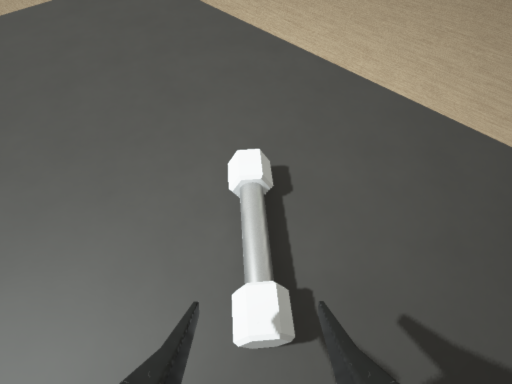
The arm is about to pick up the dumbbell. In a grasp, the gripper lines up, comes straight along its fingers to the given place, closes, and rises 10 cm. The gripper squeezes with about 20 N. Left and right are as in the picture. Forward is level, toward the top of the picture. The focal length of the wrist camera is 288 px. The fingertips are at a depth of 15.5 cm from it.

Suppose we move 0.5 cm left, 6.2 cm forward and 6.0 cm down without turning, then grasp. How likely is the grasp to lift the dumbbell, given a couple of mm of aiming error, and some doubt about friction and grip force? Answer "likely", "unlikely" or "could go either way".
unlikely

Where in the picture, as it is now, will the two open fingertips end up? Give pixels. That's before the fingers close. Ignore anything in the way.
(214, 249) and (291, 249)

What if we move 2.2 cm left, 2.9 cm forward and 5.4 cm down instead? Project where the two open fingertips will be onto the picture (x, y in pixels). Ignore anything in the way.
(186, 286) and (271, 285)

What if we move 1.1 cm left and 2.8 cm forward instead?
(186, 258) and (294, 258)

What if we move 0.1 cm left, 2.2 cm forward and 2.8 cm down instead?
(209, 284) and (305, 283)

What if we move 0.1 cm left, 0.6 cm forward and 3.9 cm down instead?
(208, 314) and (305, 313)
